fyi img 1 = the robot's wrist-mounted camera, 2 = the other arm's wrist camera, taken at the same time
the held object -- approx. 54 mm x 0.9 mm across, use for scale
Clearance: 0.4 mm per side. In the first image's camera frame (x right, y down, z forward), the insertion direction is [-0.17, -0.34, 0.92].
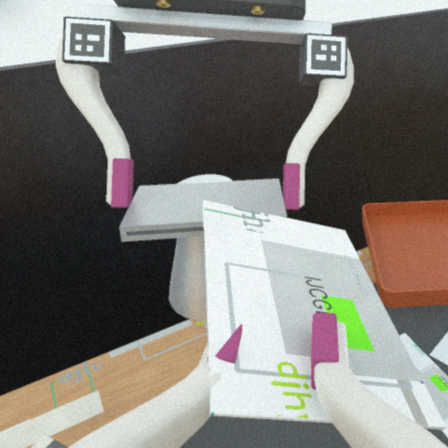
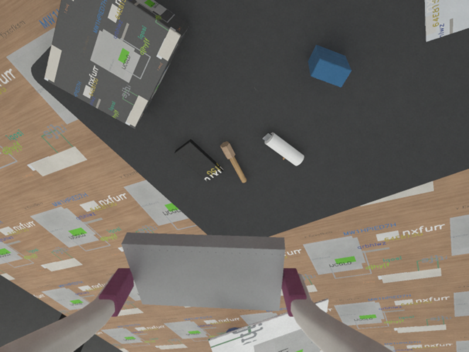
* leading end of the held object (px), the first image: [277, 217]
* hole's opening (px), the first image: [206, 228]
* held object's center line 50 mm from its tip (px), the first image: [304, 308]
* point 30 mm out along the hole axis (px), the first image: [200, 273]
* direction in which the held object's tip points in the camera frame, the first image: [-0.23, -0.41, 0.88]
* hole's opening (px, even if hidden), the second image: [210, 301]
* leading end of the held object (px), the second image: [270, 318]
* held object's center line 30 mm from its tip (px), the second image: [272, 348]
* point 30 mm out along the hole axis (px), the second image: [215, 336]
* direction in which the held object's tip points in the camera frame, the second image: [-0.10, -0.77, -0.64]
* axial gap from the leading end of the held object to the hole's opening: 3.5 mm
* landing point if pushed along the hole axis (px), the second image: [270, 314]
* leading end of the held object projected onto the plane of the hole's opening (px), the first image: [276, 212]
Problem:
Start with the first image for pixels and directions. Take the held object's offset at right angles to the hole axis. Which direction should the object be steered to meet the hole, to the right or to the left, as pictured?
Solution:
It should be steered to the left.
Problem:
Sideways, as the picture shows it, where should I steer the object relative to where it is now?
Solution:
Further left
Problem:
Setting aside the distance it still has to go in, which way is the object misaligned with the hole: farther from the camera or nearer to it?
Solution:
Nearer
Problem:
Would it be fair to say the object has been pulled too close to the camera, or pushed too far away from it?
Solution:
pulled
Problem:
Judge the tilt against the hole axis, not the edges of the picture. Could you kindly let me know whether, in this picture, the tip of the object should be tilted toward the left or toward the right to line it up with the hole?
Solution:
The tip should be tilted toward the right.
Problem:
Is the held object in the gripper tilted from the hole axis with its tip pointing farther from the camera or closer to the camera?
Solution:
closer
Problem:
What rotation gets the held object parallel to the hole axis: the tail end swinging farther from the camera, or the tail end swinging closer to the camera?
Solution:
closer
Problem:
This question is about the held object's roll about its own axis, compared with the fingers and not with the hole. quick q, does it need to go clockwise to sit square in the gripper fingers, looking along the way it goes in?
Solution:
no
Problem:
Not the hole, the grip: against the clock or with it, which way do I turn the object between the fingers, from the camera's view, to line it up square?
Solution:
against
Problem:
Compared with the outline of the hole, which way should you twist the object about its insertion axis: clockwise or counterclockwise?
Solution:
Twist it counterclockwise.
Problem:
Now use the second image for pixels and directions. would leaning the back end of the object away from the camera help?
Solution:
no
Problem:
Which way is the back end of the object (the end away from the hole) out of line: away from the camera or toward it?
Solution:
Away from the camera
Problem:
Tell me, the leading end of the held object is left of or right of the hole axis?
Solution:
right
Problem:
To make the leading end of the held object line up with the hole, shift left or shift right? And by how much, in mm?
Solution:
left, 25.2 mm
